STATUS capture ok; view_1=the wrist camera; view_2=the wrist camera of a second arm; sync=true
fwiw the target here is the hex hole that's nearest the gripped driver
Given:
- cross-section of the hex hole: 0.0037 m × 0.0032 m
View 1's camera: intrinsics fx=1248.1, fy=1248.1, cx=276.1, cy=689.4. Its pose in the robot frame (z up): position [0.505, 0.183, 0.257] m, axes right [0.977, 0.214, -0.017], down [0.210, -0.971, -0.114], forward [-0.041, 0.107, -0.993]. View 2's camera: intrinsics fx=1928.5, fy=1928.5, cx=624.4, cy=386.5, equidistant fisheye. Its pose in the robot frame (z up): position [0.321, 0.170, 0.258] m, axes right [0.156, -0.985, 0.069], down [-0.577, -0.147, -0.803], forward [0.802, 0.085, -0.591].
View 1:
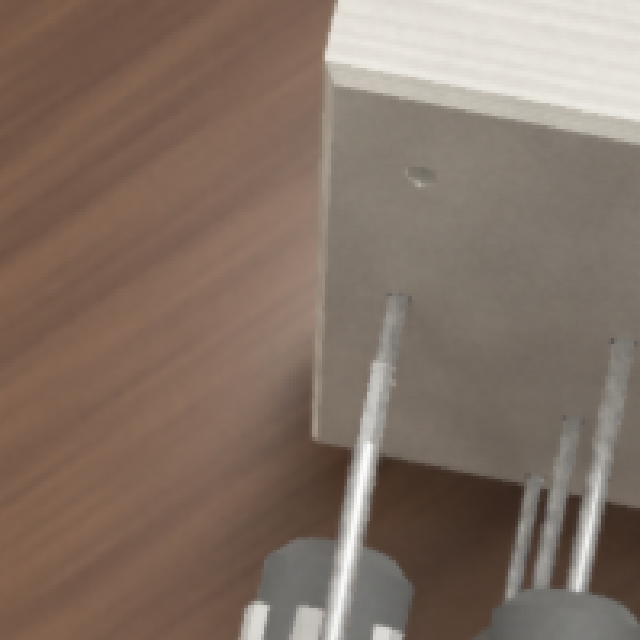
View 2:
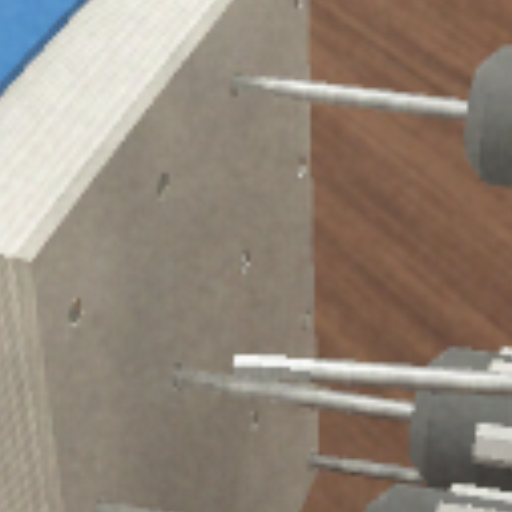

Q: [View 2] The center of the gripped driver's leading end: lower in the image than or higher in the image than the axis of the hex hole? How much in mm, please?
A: 4 mm lower
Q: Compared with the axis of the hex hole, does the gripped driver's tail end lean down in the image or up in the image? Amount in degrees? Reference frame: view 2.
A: 4 degrees up
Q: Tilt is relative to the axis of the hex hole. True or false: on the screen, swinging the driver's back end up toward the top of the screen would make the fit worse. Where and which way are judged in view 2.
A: True
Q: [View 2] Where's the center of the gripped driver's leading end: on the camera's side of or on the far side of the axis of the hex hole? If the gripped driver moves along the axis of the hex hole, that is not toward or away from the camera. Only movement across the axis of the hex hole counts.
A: far side
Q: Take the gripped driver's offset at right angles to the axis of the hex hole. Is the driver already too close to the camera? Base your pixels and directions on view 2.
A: No
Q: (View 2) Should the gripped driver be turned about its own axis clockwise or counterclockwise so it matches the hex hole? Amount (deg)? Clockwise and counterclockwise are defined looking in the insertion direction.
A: Hard to tell from this view: probably between 4 degrees clockwise and 34 degrees counterclockwise. A closer look or another angle would help.
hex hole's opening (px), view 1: (422, 176)
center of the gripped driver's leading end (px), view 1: (381, 366)
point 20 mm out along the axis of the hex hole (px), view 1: (385, 343)
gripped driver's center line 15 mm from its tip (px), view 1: (359, 489)
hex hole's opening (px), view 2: (75, 312)
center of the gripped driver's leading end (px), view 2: (235, 365)
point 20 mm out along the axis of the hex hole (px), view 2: (226, 335)
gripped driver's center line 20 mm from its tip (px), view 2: (393, 376)
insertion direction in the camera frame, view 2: [-0.99, -0.15, 0.09]
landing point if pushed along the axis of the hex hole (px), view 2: (79, 341)
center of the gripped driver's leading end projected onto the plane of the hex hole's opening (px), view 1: (418, 196)
